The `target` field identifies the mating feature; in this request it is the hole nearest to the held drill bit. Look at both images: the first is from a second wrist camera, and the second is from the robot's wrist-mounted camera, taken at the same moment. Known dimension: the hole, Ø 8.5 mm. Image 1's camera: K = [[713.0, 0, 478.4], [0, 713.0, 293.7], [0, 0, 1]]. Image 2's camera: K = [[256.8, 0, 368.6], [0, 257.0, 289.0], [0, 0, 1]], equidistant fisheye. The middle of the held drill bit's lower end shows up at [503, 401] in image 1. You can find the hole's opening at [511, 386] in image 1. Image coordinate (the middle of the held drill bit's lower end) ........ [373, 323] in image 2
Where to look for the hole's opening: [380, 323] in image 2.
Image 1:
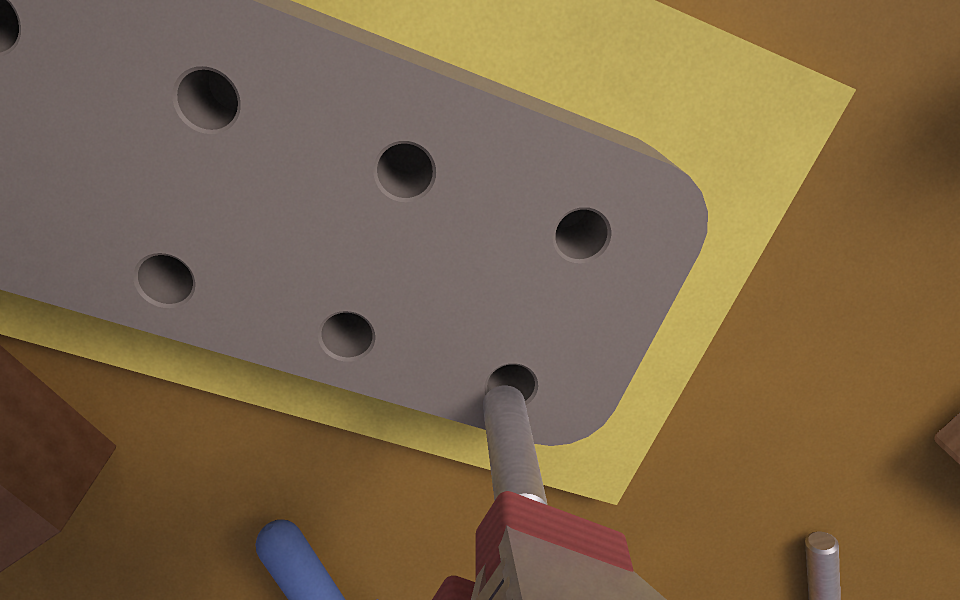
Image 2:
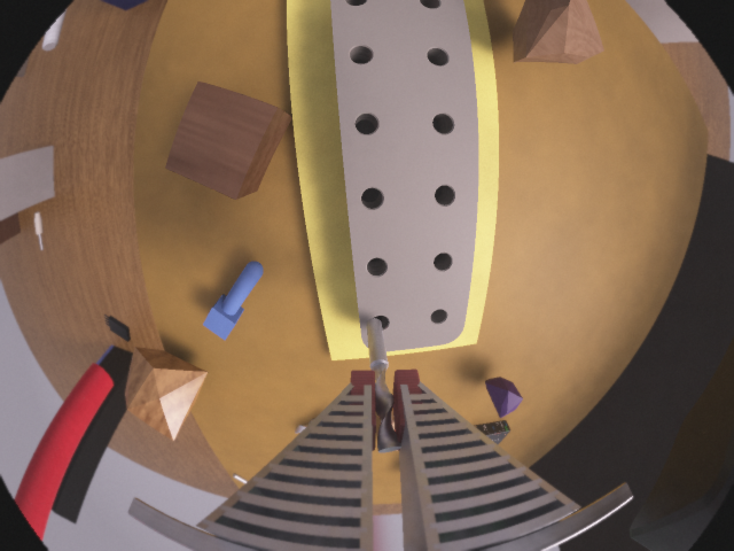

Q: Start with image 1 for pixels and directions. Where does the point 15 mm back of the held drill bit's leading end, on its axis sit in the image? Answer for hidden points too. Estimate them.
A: [512, 453]
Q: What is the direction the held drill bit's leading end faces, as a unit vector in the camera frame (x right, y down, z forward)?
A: [-0.06, -0.41, 0.91]
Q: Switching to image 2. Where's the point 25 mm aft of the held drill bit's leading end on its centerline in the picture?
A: [378, 359]
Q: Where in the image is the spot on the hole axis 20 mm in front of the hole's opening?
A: [384, 350]
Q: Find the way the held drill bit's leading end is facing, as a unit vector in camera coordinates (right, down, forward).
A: [-0.06, -0.48, 0.88]
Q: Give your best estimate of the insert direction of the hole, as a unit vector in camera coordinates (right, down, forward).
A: [-0.06, -0.48, 0.88]
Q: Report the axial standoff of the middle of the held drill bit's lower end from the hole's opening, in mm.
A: 0.1
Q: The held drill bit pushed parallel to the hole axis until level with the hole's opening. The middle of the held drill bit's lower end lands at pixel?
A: [373, 323]
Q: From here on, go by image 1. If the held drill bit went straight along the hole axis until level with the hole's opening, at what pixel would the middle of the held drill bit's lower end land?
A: [503, 400]
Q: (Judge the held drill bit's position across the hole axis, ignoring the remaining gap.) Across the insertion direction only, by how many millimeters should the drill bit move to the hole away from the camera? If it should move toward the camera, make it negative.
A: -2.5 mm
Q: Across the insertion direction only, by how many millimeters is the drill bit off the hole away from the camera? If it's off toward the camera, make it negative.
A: +2.5 mm
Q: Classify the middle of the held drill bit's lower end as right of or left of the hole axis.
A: Left
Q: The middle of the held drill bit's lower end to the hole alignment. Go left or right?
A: Right
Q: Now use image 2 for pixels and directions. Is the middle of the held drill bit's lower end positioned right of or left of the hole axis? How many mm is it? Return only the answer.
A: 3.1 mm left
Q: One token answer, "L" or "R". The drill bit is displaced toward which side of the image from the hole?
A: L
